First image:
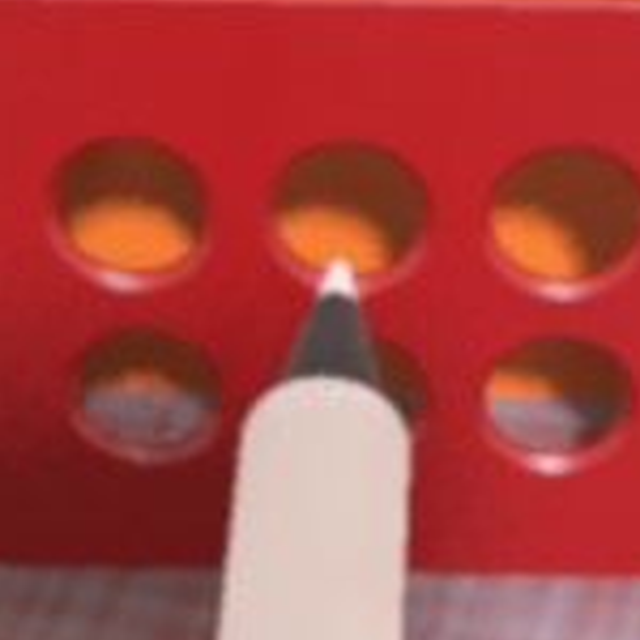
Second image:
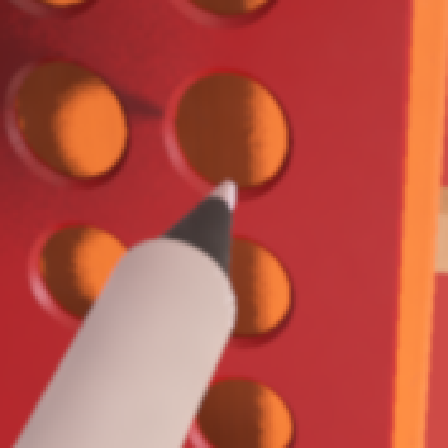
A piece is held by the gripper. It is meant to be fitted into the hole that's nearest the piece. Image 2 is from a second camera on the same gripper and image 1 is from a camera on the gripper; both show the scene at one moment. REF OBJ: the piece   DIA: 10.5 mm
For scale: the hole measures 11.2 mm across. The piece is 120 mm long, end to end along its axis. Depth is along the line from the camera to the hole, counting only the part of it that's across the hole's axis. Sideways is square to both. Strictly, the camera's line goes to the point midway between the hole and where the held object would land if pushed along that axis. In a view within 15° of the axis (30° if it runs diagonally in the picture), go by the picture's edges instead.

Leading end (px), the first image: (339, 268)
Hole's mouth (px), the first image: (348, 218)
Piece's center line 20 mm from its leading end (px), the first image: (326, 439)
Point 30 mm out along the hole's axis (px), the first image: (329, 466)
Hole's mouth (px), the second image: (227, 137)
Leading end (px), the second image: (228, 186)
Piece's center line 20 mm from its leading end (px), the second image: (174, 296)
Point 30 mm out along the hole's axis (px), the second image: (147, 292)
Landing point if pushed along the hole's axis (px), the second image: (253, 137)
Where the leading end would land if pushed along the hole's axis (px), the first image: (345, 188)
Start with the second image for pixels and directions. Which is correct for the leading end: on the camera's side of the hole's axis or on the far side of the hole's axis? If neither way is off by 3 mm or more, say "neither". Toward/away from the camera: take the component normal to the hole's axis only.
neither
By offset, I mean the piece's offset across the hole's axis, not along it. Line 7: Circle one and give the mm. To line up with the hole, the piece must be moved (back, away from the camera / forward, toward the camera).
Back, away from the camera, 1 mm
